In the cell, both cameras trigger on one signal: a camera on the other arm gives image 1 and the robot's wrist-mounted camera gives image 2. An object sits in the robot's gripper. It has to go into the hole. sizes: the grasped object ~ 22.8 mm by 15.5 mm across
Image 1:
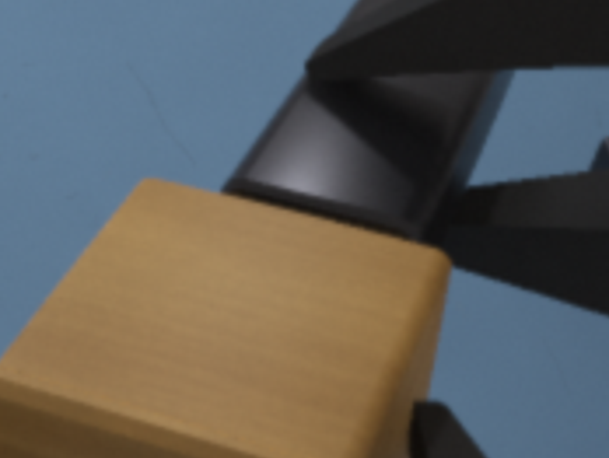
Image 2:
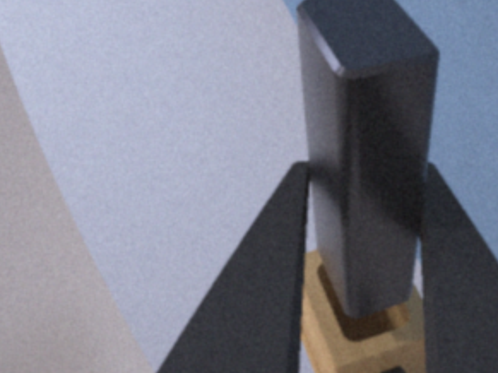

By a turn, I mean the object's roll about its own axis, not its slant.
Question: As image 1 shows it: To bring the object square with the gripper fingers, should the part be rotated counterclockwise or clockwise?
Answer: counterclockwise

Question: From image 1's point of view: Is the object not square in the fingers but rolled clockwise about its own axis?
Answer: yes

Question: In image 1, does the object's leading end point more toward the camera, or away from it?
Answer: toward
